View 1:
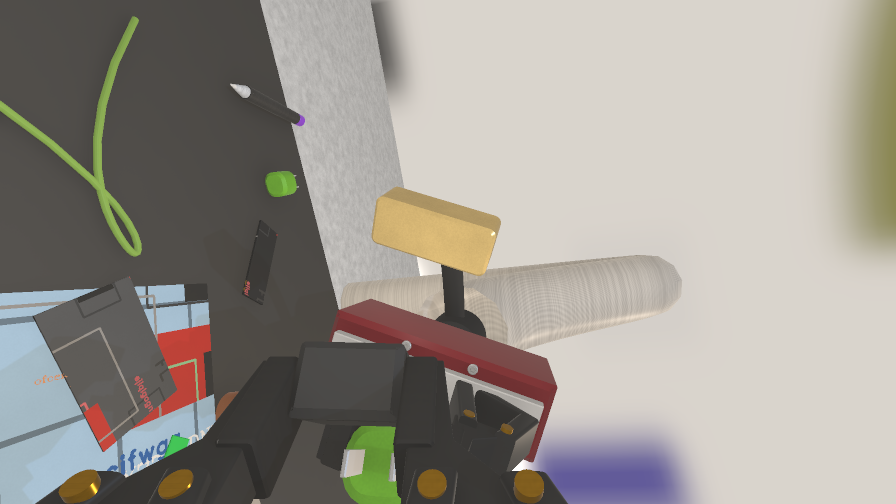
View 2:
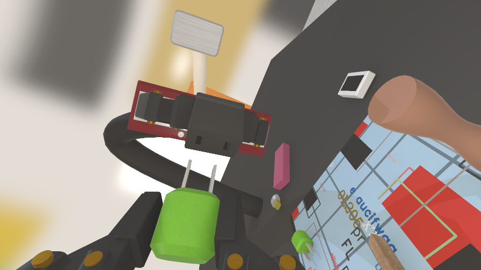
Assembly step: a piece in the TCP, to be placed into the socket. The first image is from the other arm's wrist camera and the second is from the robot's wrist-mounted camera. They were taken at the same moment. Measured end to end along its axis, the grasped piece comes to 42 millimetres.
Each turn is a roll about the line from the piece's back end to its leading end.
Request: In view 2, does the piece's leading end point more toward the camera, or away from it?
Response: Away
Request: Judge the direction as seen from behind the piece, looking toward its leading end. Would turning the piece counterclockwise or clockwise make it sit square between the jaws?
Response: Counterclockwise
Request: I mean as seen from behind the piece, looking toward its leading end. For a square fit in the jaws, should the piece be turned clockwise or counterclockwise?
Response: Counterclockwise
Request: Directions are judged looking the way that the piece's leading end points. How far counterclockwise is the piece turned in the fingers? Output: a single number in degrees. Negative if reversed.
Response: -15
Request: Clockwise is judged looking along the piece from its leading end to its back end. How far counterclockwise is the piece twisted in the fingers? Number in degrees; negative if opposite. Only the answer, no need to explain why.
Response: +15
